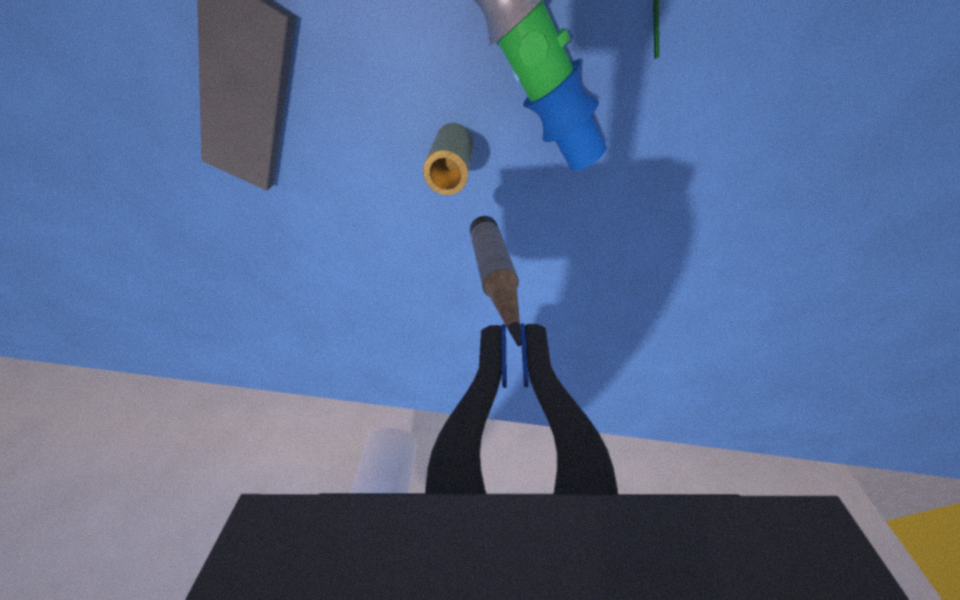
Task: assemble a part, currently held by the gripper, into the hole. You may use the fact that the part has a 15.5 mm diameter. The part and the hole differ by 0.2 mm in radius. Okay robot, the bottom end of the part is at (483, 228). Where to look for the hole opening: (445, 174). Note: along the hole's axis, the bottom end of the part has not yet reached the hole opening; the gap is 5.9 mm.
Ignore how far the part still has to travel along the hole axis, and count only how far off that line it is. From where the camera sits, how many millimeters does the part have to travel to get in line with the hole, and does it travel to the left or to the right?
23.7 mm, to the left

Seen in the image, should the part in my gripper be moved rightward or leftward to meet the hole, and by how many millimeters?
Leftward, 23.7 mm

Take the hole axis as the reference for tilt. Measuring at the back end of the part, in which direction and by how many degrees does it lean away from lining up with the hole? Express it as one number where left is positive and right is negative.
-9°

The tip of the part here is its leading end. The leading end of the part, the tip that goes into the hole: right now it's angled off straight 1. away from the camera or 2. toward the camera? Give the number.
1

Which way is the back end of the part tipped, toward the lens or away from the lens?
Toward the lens

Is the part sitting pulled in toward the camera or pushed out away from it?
Pushed out away from the camera, 22.4 mm.

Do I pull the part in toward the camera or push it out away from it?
Pull it in toward the camera, 22.4 mm.
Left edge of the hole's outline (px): (429, 170)
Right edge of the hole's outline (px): (461, 177)
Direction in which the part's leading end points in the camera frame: [-0.14, -0.62, 0.77]
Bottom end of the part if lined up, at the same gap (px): (444, 179)
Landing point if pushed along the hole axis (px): (483, 222)
